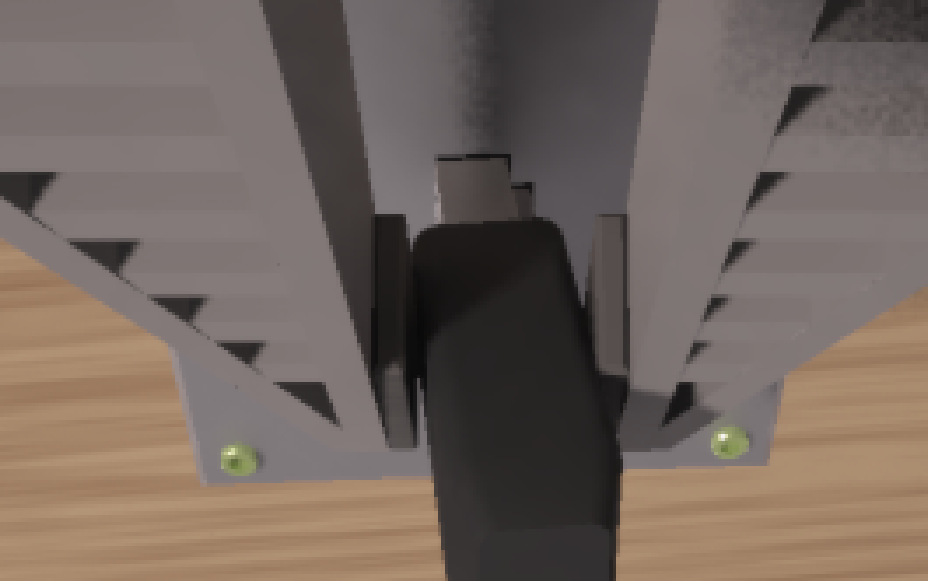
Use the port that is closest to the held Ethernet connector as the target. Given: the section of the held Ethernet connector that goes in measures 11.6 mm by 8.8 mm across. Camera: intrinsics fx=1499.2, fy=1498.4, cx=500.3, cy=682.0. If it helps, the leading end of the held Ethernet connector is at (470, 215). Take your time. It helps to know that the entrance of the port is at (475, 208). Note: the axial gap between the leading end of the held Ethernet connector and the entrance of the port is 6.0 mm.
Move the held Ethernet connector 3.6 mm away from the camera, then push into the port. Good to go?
Not yet. Swing the held Ethernet connector's rear end 4° left and 6° away from the camera, pivoting on its tip. Then make that move, and guide it straight in.
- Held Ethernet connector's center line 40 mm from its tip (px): (524, 492)
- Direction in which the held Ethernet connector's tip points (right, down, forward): [-0.12, -0.74, 0.67]
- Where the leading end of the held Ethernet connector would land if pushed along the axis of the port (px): (468, 177)
